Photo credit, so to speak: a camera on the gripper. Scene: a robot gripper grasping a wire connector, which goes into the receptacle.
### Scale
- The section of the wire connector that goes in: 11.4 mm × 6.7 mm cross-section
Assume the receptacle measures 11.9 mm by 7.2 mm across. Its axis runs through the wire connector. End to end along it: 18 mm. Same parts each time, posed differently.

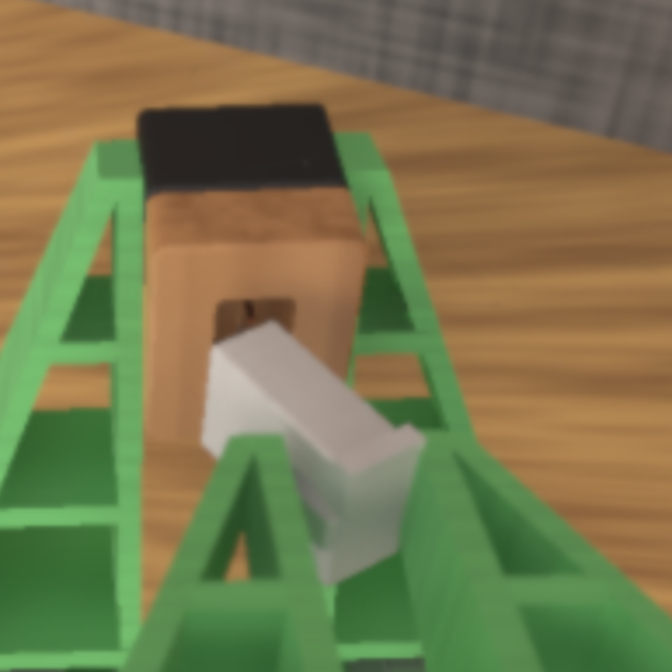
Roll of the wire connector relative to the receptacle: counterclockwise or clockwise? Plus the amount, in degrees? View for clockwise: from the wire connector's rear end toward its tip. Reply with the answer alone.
1 degree clockwise
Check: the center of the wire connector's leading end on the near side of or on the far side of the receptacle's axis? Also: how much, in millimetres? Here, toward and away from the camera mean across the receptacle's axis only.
4 mm to the near side
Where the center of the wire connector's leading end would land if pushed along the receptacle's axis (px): x=225, y=320

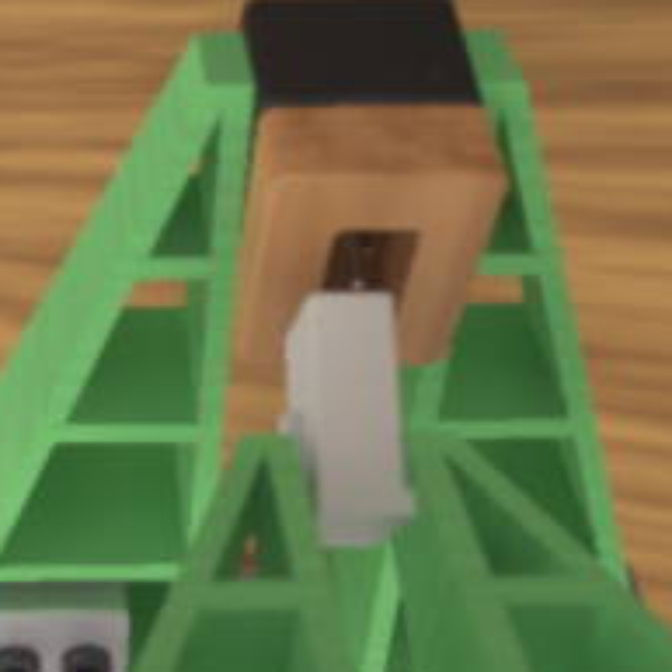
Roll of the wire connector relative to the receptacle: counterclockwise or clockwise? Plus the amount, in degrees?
0 degrees
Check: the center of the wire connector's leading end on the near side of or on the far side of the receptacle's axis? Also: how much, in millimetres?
1 mm to the near side
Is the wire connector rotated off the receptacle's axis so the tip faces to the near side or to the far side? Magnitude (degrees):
21 degrees to the near side
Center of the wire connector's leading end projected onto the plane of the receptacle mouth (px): x=329, y=277

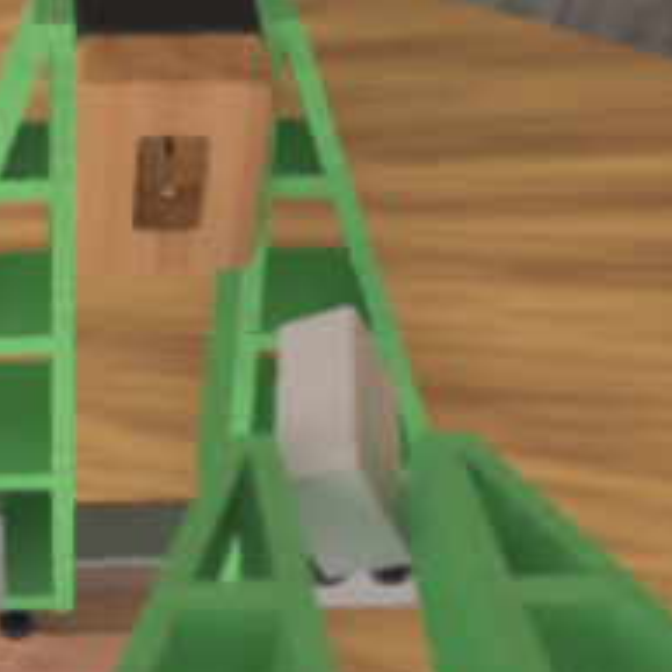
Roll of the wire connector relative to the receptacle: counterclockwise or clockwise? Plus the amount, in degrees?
29 degrees counterclockwise
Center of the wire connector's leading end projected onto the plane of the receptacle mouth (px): x=295, y=162

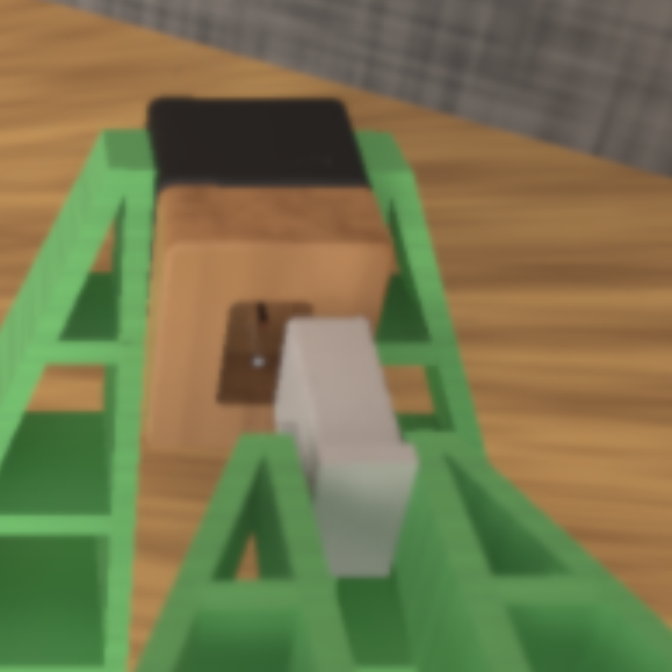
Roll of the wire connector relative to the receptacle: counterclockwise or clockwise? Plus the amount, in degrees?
1 degree counterclockwise
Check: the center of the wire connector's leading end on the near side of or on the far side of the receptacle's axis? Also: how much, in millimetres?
2 mm to the far side
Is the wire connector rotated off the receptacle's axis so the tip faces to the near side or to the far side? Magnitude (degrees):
0 degrees
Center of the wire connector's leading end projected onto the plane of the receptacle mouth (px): x=317, y=359
